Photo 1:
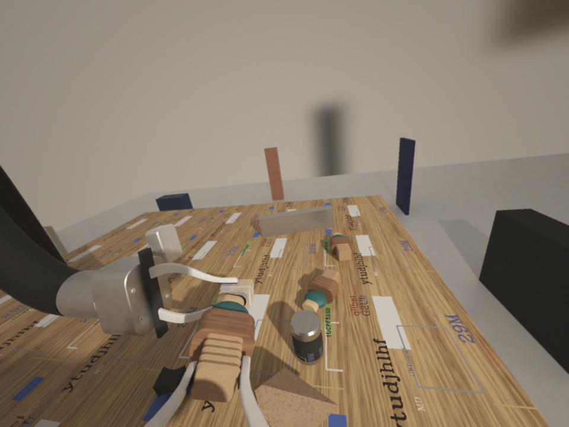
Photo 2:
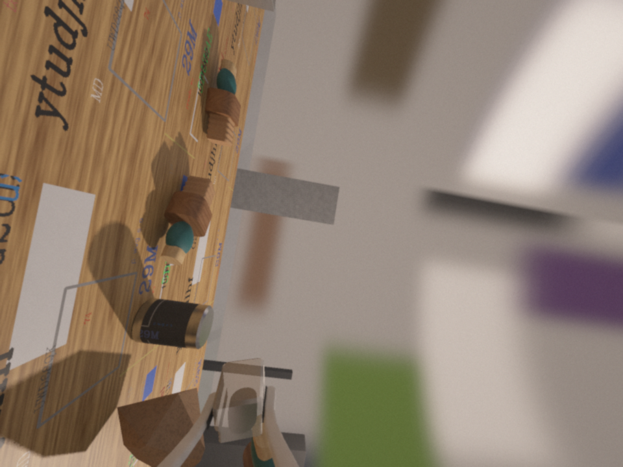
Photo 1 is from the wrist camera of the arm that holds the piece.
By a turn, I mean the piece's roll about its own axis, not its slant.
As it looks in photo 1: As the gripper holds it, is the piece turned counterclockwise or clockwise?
clockwise
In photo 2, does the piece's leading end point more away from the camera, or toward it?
toward
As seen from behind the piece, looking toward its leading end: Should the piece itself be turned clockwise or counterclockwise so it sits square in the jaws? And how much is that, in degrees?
counterclockwise, 16 deg
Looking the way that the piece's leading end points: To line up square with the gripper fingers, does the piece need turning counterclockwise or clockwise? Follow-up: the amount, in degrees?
counterclockwise, 16 deg
